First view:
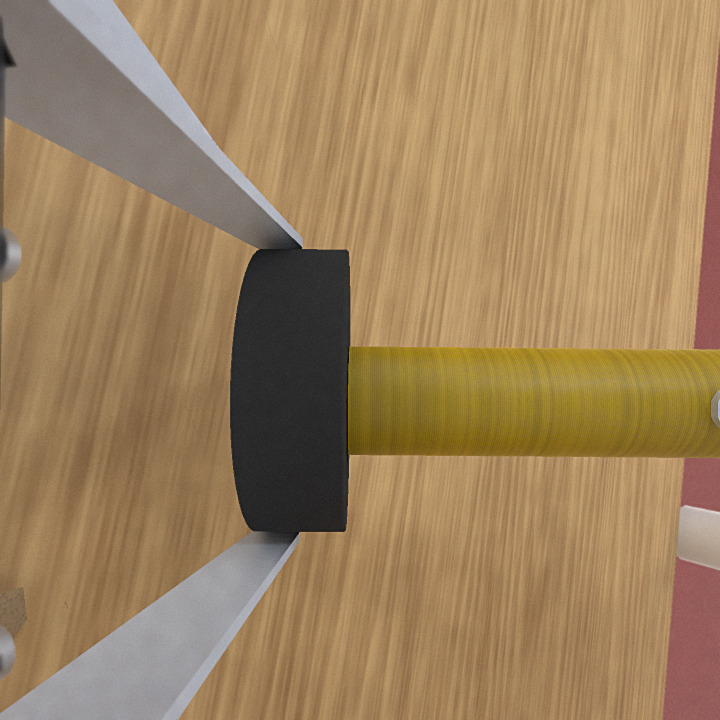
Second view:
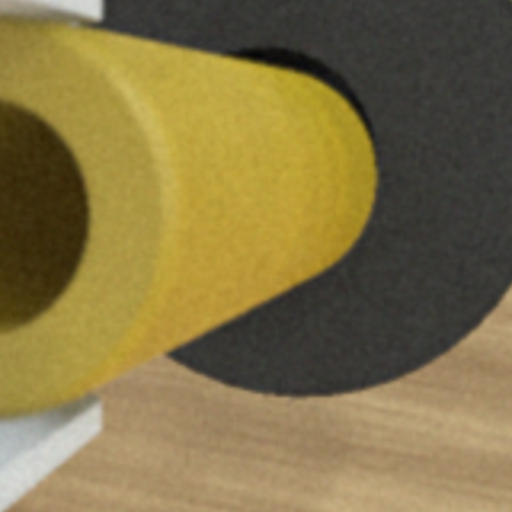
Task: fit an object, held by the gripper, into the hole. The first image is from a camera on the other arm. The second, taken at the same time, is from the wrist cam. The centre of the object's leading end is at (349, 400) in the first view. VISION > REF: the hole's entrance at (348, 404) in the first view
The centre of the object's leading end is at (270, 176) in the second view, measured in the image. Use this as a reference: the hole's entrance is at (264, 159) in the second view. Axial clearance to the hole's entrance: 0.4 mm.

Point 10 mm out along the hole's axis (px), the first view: (378, 404)
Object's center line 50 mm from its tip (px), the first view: (497, 401)
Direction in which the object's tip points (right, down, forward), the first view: [-1.00, -0.01, 0.00]
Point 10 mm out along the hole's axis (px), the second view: (251, 160)
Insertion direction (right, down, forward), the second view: [0.17, 0.04, 0.98]
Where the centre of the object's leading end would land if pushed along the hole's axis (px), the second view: (270, 176)
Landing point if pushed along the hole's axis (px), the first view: (348, 400)
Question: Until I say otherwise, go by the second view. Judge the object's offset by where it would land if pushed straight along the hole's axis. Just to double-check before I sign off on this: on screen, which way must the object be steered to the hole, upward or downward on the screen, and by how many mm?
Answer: Upward, 2.9 mm
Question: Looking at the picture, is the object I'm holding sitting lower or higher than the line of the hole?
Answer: lower
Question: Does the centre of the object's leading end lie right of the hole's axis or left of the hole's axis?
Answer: Right
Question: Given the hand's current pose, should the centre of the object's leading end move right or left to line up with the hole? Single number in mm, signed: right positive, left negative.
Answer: -1.1
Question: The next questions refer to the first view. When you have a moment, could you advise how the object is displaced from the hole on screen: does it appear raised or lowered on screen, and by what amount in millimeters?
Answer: Raised, 1.4 mm
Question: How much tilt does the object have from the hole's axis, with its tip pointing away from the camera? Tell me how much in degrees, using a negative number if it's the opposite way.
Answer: 0
